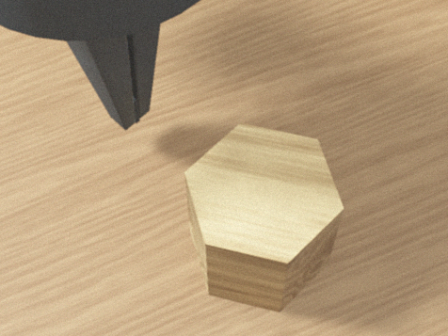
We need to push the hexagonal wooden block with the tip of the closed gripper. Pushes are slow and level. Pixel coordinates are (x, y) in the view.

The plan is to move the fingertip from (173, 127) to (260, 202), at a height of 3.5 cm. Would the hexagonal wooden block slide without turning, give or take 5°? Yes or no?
Yes
